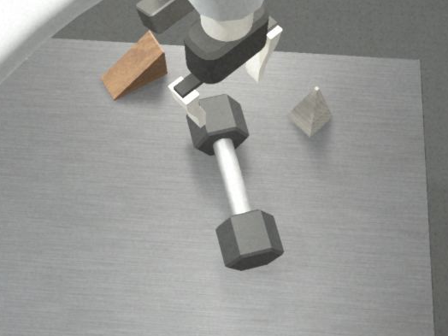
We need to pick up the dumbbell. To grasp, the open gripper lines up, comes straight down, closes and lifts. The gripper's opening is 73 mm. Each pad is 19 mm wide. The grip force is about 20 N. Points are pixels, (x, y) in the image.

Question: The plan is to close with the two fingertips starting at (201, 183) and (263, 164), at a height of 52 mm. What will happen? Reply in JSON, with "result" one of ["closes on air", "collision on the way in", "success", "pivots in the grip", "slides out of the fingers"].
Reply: {"result": "closes on air"}
